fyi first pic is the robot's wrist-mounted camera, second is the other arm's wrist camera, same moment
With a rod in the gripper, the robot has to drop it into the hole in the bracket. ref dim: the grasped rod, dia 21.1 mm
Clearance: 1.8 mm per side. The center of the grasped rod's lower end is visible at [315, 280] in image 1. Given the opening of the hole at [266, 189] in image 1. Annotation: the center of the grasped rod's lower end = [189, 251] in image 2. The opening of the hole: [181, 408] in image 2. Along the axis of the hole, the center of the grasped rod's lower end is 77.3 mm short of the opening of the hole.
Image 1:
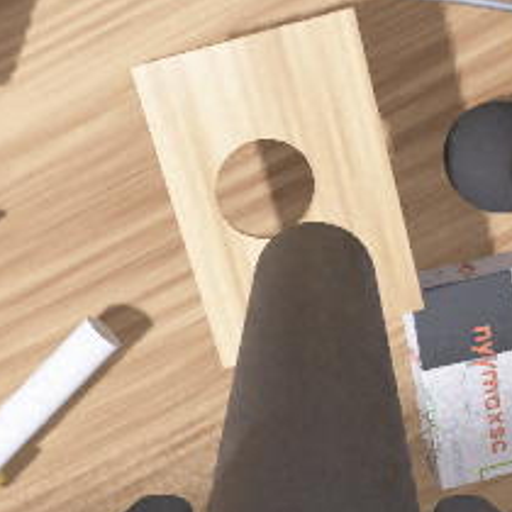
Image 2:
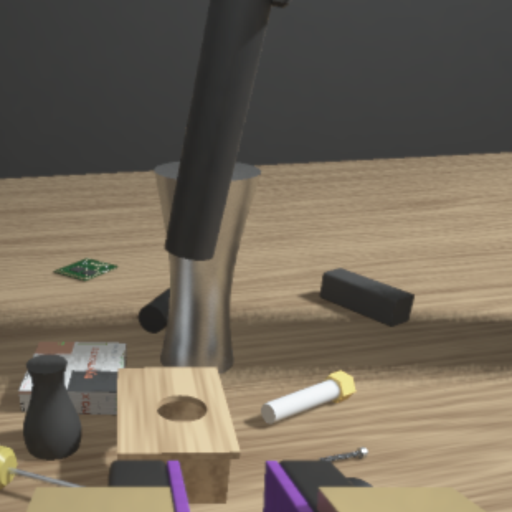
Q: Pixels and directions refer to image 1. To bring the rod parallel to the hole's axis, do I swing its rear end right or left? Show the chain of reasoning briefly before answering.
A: Tip at [315, 280]
50 mm back along its center line: [314, 397]
If it were straight, that would be at [376, 393]
The difference has a component of 61.3 px left
At about 7.8 px/mm, that's 61.3 / 7.8 = 7.9 mm
Its rear end leans asin(7.9 / 50) = 9° that way, so its tip points right
Answer: right
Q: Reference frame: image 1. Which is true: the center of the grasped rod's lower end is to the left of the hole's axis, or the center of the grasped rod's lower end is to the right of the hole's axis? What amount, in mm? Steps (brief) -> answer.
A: Tip at [315, 280], hole at [266, 189]
Gap along the axis ≈ 77.3 mm
Pushed straight in, it lands at [265, 189]
Its miss has a component of 1.1 px left
Scale that way ≈ 4.14 px/mm
Offset = 1.1 / 4.14 = 0.3 mm
Answer: left, 0.3 mm
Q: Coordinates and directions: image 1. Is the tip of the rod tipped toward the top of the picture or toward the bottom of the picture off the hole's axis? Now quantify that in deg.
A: 0 degrees
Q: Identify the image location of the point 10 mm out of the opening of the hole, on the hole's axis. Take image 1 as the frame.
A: [271, 198]
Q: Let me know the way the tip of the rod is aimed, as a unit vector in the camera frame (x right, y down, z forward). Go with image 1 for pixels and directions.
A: [-0.02, -0.28, 0.96]
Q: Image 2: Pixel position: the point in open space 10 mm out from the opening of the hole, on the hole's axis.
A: [182, 390]
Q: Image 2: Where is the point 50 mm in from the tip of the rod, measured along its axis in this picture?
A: [215, 123]
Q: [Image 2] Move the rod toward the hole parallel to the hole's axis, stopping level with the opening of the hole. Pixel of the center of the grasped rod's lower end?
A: [182, 408]
